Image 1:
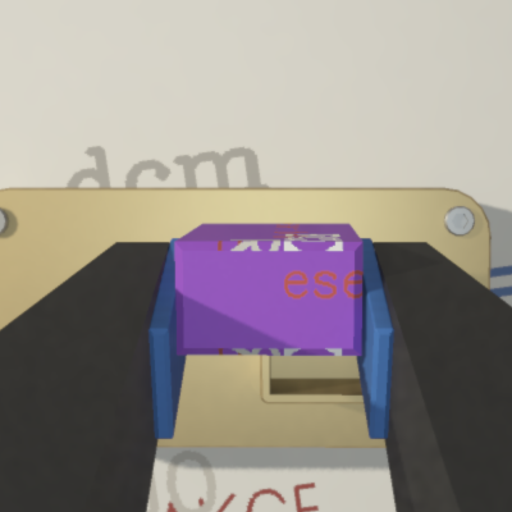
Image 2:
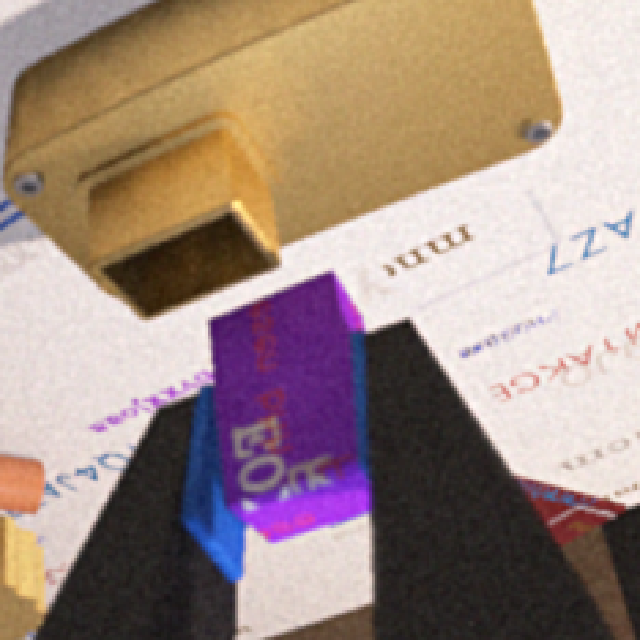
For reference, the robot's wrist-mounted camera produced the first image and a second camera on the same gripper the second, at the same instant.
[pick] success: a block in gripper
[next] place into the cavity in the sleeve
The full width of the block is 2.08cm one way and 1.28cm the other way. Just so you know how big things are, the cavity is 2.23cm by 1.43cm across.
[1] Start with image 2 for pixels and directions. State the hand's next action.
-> Swing the block's back end 3.0 degrees away from the camera, pivoting on its leading end. Shift the block 13.9 mm left and 7.8 mm towards the camera. Then push it straight in.
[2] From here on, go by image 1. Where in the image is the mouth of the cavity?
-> [343, 348]
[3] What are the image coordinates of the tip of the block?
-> [276, 267]
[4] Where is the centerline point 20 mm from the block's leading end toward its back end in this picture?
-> [272, 284]
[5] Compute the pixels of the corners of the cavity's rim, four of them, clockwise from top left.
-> [269, 300], [419, 300], [417, 395], [269, 395]
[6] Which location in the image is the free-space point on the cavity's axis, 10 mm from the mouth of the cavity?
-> [348, 357]
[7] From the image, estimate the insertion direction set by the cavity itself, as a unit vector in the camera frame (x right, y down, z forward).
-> [0.01, -0.10, 1.00]
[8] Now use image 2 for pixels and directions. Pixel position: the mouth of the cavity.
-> [186, 267]
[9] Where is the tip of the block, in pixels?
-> [285, 313]
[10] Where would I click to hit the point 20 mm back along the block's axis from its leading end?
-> [304, 420]
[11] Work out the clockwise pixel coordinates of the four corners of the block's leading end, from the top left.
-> [214, 315], [328, 269], [354, 310], [246, 353]
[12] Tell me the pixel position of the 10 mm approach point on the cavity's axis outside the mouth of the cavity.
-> [191, 319]
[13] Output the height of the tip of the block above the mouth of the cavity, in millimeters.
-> 5.2
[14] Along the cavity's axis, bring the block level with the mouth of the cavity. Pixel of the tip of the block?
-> [280, 287]
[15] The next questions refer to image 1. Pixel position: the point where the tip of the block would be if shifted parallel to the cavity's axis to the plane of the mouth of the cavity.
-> [276, 265]
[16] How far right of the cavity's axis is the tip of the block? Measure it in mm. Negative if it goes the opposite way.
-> -10.1
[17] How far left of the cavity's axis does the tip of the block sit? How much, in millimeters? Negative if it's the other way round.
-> 10.1
